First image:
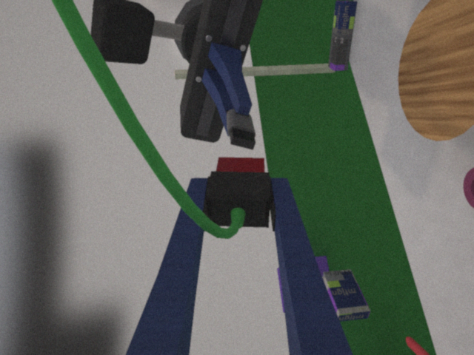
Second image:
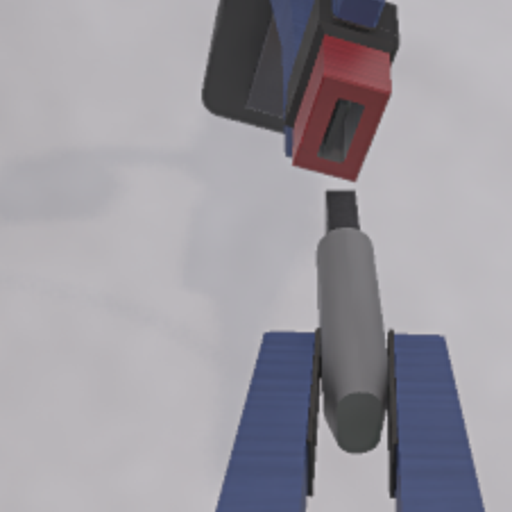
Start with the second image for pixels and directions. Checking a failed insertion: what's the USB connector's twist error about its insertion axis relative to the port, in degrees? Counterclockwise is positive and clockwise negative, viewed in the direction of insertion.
17.2°
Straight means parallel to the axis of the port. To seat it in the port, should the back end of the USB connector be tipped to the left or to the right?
left
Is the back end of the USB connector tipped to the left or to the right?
right
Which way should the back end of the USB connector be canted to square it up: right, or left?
It should be canted left.
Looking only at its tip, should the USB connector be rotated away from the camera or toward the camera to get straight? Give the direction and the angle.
Toward the camera, 4.9°
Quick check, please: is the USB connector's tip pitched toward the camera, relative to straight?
No
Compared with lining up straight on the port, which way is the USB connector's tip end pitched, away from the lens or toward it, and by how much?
Away from the lens, 4.9°
